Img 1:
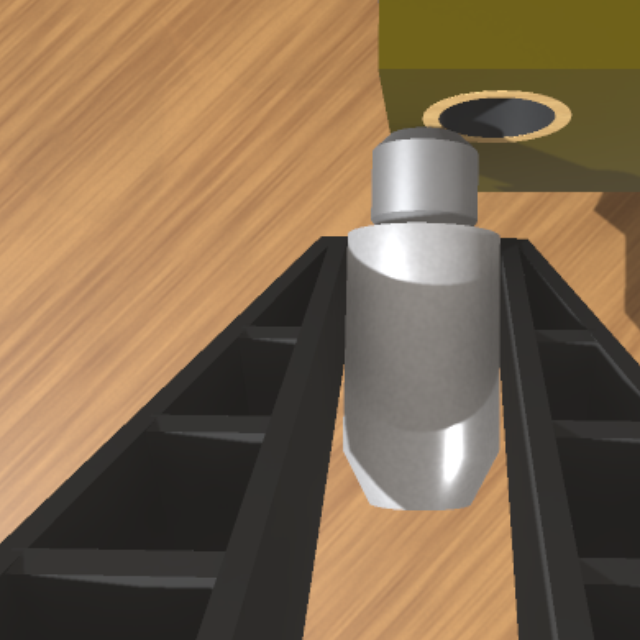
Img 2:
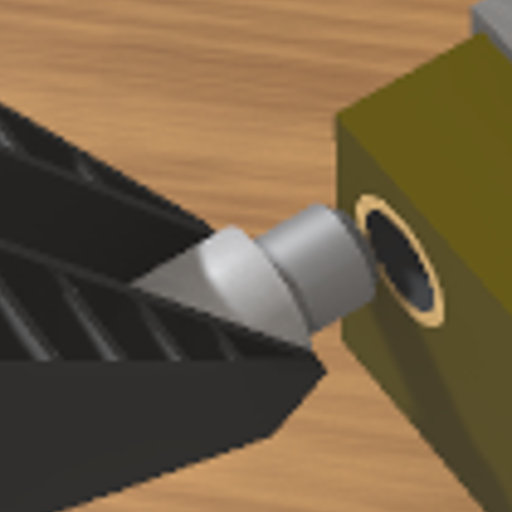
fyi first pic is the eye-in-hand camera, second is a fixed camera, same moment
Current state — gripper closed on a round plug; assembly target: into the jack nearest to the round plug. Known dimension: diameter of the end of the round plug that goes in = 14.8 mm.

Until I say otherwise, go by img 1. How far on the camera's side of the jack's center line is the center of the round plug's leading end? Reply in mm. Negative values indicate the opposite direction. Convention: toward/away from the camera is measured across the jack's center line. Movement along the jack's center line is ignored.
-7
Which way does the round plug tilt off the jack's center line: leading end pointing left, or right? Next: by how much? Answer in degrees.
Right, 1°
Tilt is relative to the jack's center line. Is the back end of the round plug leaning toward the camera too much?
No
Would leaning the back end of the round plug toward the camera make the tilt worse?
No
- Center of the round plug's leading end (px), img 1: [425, 138]
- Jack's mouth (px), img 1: [496, 118]
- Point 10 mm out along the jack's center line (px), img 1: [497, 192]
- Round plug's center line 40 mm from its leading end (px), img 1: [421, 427]
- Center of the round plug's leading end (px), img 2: [356, 243]
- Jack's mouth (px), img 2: [400, 261]
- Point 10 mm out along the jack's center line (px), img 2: [336, 298]
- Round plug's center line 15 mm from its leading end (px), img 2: [261, 300]
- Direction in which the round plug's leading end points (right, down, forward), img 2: [0.80, -0.48, 0.35]
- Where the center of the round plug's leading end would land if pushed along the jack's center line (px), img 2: [358, 242]
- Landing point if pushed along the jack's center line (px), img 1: [425, 136]
